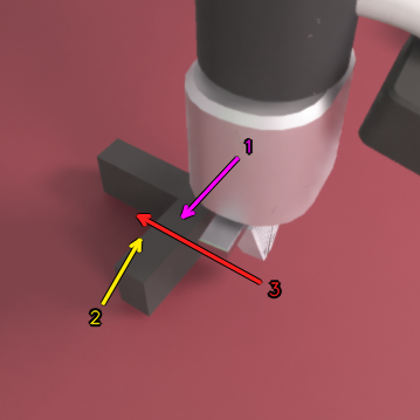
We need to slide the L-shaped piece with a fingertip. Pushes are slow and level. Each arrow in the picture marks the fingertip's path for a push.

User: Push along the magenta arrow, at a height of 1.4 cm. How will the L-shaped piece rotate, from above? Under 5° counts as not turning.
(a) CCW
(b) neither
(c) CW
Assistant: c
